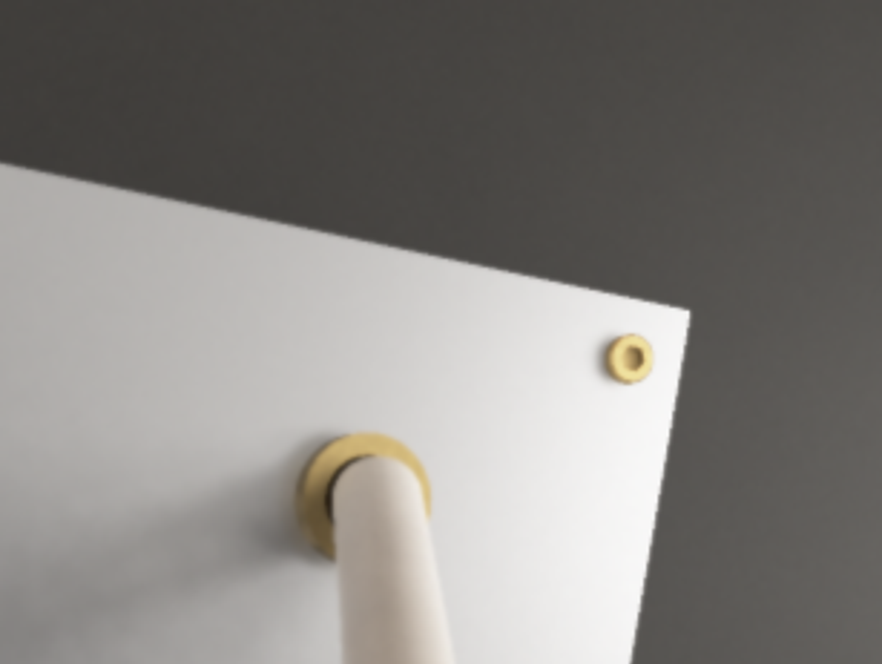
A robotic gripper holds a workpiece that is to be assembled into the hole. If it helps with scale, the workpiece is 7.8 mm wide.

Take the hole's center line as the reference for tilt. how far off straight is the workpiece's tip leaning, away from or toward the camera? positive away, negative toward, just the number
+16°
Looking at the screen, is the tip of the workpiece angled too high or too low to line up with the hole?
Too high
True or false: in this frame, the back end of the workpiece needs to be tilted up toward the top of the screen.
True
